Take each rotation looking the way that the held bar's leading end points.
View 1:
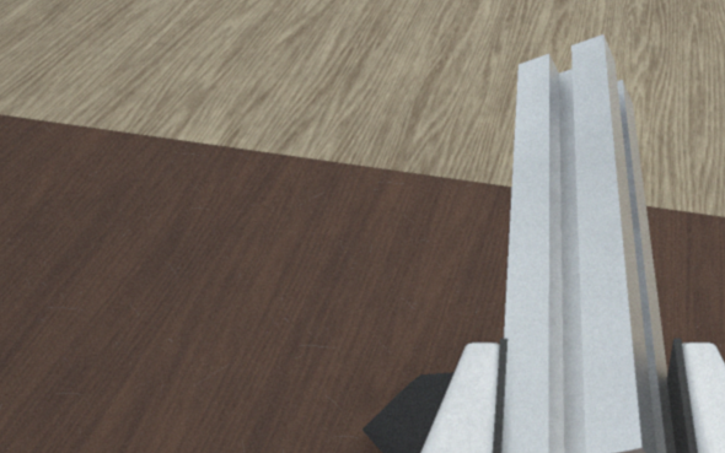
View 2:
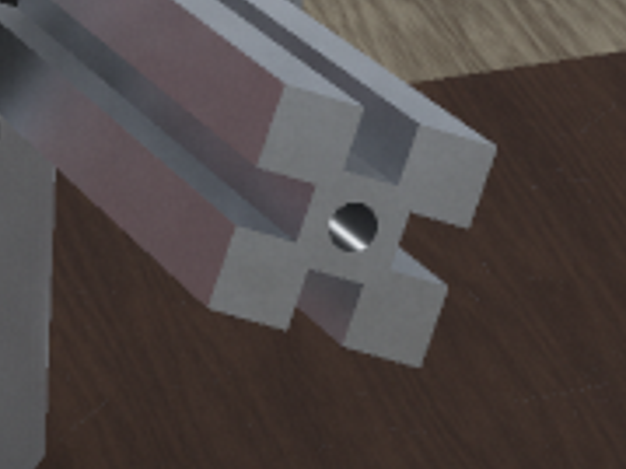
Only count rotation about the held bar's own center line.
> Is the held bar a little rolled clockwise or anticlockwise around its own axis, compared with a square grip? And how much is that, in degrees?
anticlockwise, 22°
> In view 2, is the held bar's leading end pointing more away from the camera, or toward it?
toward
